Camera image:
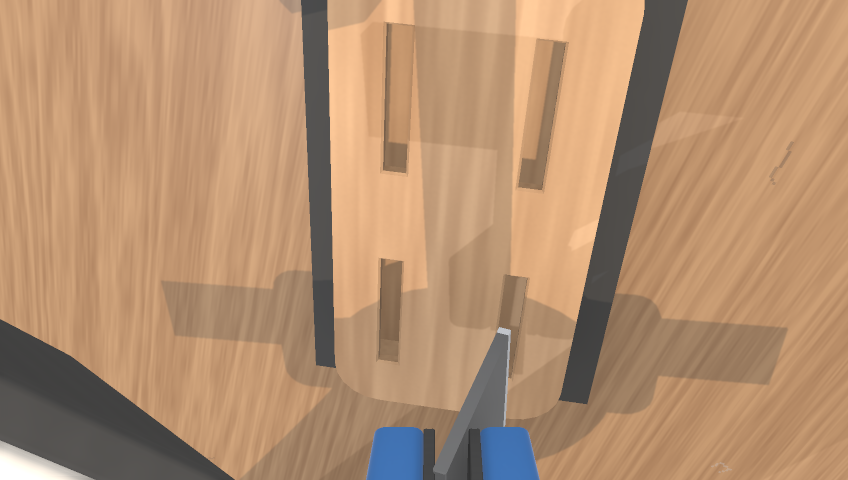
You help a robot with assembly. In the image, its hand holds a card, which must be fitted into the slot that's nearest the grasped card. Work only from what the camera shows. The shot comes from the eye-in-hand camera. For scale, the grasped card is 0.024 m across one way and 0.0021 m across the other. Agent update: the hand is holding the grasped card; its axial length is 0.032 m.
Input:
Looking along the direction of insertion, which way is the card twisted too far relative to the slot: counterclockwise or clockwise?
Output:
counterclockwise
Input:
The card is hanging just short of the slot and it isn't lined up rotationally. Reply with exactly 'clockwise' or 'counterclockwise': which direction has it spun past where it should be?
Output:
counterclockwise
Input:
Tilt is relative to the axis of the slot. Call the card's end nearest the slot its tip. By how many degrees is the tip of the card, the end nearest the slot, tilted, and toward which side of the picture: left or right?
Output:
13° to the right
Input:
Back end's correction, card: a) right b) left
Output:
a
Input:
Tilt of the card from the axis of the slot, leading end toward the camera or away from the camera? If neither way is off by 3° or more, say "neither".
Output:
neither
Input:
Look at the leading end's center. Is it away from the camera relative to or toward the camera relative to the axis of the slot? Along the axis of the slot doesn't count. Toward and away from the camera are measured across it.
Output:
Away
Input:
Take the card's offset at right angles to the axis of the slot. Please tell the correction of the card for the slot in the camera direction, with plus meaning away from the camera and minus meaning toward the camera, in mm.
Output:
-1.5 mm
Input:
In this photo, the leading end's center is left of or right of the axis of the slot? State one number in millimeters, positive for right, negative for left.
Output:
-0.2
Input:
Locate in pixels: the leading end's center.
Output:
[502, 377]
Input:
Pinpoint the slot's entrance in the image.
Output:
[508, 330]
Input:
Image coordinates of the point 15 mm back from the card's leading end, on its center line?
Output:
[476, 439]
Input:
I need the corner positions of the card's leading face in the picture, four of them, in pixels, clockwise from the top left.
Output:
[499, 326], [511, 329], [505, 423], [495, 420]
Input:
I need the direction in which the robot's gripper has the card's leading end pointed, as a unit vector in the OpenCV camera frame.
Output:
[0.36, -0.57, 0.74]
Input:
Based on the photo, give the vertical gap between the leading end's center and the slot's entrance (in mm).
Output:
10.7
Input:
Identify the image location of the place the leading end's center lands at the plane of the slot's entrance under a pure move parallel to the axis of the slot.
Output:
[506, 336]
